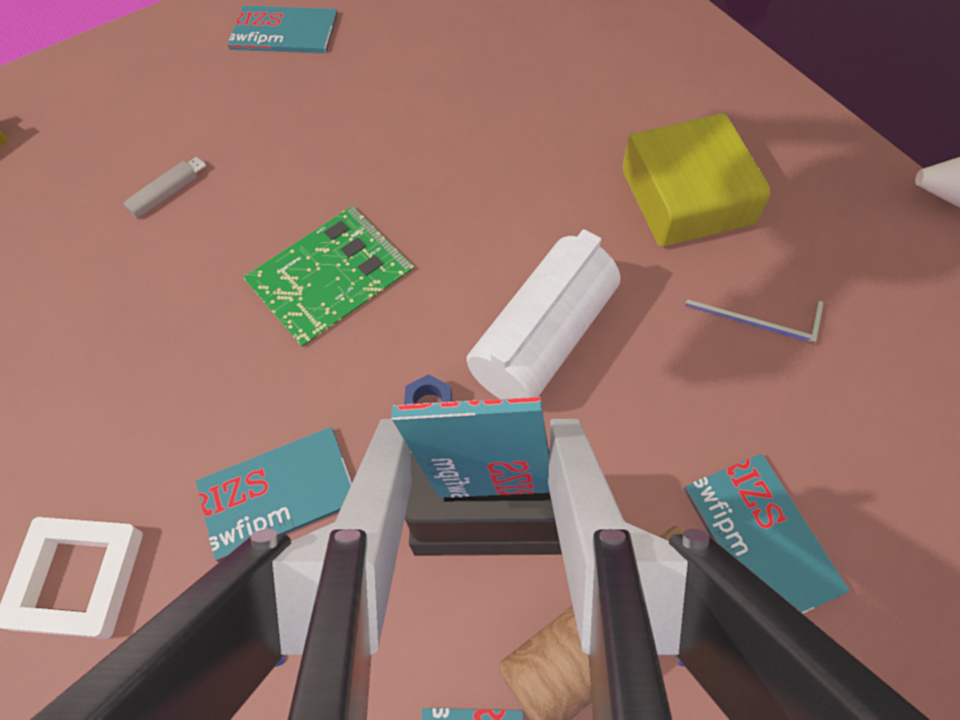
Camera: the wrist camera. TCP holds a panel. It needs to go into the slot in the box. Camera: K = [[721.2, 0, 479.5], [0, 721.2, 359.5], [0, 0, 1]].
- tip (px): (496, 489)
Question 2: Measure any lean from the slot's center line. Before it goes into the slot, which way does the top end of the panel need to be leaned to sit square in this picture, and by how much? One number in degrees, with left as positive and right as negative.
-6°
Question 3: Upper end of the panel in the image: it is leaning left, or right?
left
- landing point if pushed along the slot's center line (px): (497, 511)
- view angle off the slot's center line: 17°
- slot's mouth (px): (497, 494)
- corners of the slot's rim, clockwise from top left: (443, 489), (550, 487), (551, 500), (443, 501)
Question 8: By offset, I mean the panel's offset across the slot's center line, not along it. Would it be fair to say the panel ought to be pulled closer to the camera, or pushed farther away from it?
pushed
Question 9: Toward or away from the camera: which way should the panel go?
Away from the camera
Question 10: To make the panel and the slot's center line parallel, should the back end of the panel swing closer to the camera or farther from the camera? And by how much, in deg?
closer, 1°
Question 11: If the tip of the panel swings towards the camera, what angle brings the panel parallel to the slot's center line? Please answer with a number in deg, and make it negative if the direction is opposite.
-1
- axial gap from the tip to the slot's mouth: 23 mm
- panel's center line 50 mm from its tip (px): (470, 422)
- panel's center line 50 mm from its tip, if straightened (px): (492, 425)
